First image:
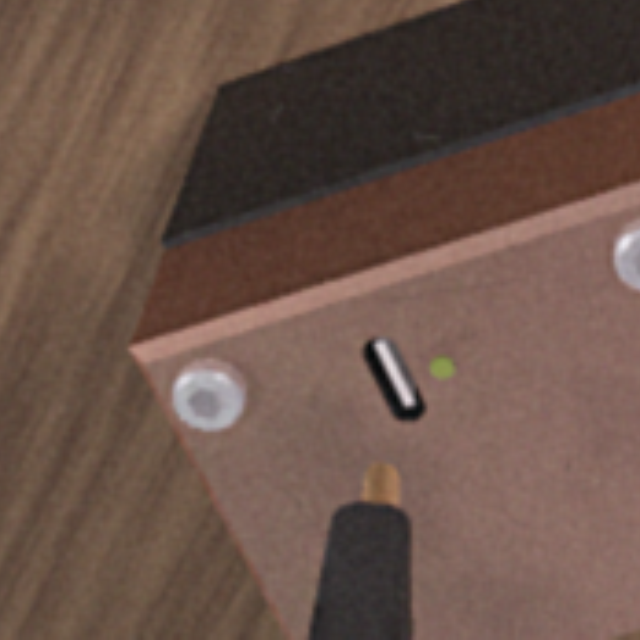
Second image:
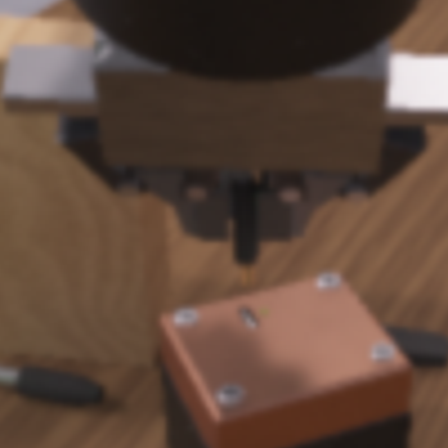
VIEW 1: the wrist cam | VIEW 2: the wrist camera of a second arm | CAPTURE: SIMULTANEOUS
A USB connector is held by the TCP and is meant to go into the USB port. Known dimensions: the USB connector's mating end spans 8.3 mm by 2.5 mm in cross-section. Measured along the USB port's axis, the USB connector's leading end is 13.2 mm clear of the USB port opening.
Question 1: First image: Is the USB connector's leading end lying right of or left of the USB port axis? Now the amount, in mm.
0.3 mm right

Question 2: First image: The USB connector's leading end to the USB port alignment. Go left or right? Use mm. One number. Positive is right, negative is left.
-0.3

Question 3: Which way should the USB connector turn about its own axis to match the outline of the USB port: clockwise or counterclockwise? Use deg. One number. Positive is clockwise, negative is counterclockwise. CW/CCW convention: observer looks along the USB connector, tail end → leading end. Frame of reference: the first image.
-22

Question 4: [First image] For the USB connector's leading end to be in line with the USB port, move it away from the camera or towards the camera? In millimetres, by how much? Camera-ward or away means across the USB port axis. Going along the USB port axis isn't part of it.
0.9 mm towards

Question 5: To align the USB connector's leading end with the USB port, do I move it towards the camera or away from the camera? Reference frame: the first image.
towards

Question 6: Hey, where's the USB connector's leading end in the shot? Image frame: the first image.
(382, 506)

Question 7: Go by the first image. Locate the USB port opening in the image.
(394, 380)

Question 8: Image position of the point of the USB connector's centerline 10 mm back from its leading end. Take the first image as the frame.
(367, 607)

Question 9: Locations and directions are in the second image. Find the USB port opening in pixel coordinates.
(248, 316)

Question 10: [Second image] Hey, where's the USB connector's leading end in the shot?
(248, 276)

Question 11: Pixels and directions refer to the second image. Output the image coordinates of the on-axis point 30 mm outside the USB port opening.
(245, 218)

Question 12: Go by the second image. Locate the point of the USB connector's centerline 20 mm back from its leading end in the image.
(244, 207)

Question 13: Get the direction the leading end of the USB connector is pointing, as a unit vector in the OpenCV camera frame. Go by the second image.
[0.00, 0.86, 0.50]

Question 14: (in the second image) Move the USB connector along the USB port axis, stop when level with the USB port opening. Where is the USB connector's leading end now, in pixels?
(249, 319)

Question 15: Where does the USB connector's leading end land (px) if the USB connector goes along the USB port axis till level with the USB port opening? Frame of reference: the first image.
(396, 389)
